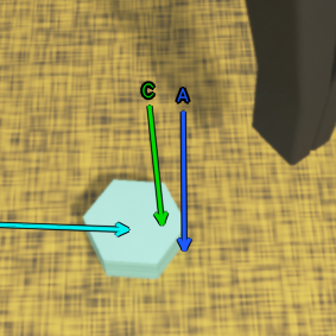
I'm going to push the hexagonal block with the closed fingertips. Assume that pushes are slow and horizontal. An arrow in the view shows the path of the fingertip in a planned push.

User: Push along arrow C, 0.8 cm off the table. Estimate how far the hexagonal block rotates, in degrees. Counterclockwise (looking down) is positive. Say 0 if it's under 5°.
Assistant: -47
